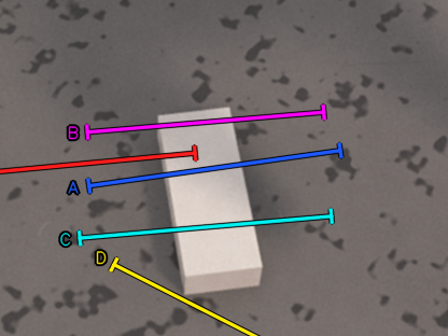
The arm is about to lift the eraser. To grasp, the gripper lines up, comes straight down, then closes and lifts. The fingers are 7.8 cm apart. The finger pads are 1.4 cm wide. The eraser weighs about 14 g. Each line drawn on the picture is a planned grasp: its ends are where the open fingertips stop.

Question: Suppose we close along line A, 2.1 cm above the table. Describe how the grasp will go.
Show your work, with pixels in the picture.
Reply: Open fingertips: [89, 185] and [340, 150]
Way in: clear.
Between the pads: nothing. They close 0.9 cm short of it.
Answer: The fingers miss it, and close on air.
